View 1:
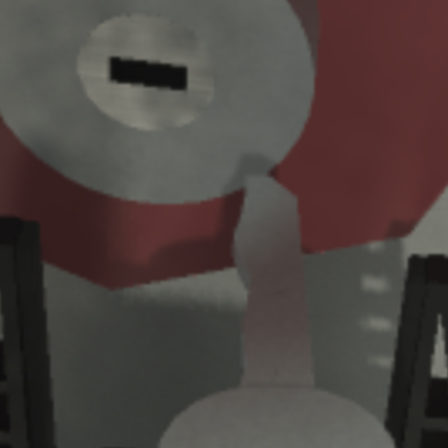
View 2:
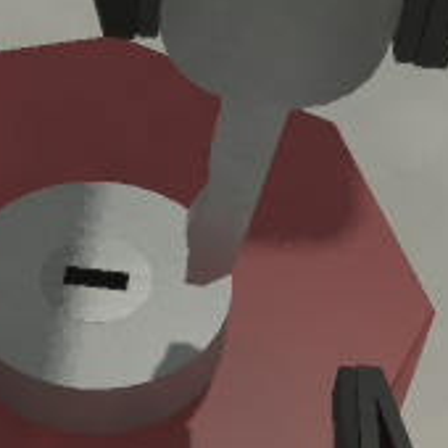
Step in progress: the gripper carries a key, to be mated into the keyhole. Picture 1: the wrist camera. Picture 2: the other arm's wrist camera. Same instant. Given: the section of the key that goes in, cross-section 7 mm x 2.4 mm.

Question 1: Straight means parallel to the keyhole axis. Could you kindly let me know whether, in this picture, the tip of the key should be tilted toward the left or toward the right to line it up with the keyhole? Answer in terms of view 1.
The tip should be tilted toward the right.

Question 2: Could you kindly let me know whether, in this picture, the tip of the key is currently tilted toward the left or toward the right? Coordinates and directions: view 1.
The tip is tilted toward the left.

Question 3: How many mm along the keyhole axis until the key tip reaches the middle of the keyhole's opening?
8.1 mm

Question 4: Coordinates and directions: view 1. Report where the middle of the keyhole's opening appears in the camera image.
(147, 73)

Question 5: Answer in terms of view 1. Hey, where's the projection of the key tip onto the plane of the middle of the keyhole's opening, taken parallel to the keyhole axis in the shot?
(263, 131)

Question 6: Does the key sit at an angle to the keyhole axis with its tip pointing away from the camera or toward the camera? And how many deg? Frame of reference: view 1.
0°

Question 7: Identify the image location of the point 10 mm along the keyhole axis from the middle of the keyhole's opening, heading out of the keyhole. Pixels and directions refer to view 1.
(133, 140)

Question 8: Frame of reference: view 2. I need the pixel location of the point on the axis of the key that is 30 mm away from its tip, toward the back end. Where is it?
(260, 65)

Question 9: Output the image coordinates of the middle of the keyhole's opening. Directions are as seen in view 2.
(96, 278)

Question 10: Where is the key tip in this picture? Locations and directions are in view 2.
(194, 276)

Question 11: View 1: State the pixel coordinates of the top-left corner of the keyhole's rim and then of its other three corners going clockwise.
(107, 55), (187, 65), (186, 91), (107, 81)

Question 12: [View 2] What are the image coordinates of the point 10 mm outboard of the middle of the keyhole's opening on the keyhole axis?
(96, 218)

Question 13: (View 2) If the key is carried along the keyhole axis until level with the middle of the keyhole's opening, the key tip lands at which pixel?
(190, 323)

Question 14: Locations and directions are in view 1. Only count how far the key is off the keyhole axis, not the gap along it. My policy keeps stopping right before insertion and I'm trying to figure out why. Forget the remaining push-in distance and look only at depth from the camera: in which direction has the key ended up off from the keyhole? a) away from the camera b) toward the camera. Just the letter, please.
a

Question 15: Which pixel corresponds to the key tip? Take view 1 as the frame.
(256, 185)

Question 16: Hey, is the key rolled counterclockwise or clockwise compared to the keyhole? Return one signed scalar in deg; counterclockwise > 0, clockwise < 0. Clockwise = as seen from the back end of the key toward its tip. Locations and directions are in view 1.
2

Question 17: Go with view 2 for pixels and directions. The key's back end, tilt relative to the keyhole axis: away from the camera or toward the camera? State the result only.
Toward
